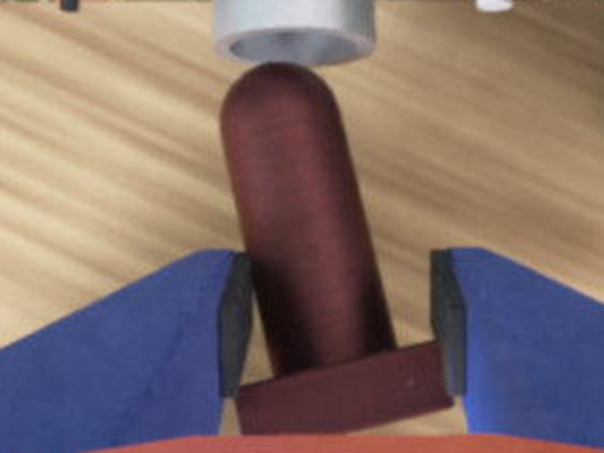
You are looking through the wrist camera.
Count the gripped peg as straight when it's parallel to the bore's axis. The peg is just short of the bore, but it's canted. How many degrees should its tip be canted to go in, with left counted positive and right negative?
-12.6°

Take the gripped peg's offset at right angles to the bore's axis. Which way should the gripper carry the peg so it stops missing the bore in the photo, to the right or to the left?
It should carry it to the right.
